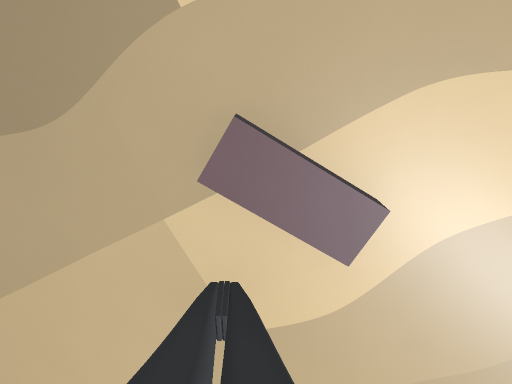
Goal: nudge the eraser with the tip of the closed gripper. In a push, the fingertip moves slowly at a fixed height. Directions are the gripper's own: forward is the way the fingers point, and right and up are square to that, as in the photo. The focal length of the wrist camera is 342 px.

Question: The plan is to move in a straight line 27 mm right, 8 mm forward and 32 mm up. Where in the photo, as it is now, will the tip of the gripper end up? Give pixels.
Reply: (304, 205)

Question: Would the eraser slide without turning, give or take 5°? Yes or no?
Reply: No
